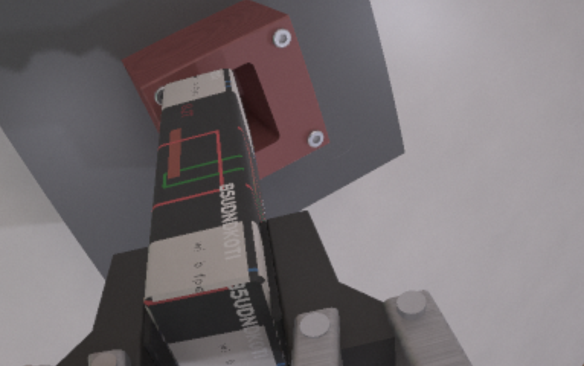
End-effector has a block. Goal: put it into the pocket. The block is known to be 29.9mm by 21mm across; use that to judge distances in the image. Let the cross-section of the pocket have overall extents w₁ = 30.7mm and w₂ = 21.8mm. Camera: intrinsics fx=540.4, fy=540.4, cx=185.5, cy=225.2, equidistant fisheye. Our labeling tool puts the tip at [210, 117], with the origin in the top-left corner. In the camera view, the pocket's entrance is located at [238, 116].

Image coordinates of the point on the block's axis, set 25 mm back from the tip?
[212, 161]
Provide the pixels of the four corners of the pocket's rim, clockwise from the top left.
[189, 91], [251, 60], [281, 139], [225, 168]
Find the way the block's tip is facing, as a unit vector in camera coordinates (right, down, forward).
[0.01, -0.63, 0.77]
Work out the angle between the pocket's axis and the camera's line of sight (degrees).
29
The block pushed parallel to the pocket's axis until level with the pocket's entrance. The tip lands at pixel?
[205, 112]
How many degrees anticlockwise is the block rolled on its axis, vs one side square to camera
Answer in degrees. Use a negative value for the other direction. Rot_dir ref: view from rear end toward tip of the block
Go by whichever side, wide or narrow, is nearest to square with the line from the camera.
12
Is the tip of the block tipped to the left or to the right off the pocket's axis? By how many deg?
16 degrees right
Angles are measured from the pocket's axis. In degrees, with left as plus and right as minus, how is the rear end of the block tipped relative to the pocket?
+16°
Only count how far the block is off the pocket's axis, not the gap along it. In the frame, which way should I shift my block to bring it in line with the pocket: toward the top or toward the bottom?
bottom
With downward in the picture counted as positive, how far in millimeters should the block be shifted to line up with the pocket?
+2.2 mm
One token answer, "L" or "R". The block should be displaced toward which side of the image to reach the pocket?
R
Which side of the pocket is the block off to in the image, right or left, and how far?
Left, 11.1 mm
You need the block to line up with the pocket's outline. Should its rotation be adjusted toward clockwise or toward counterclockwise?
It should be adjusted toward counterclockwise.
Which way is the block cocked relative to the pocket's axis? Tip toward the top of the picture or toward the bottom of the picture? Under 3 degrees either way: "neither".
Up
